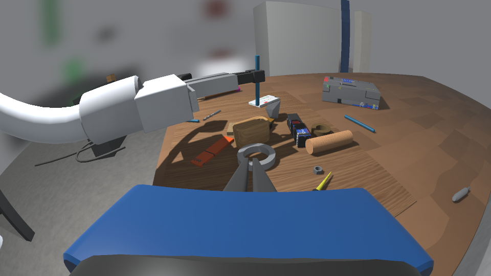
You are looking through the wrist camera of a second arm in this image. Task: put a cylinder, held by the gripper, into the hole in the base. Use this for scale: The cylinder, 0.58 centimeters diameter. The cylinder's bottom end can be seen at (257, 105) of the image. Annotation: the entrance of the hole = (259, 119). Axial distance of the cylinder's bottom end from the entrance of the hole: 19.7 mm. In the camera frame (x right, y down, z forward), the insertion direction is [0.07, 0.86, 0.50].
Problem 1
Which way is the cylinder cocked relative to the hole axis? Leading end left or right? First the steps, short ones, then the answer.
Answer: Leading end at (257, 105)
50 mm back along its center line: (257, 71)
If it were straight, that would be at (255, 71)
The difference has a component of 1.7 px right
At about 0.76 px/mm, that's 1.7 / 0.76 = 2.2 mm
Its rear end leans asin(2.2 / 50) = 3° that way, so its leading end points left
So: left
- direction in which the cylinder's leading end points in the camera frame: [0.03, 0.82, 0.57]
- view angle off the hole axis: 65°
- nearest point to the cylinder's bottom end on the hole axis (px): (259, 106)
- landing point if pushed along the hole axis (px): (258, 118)
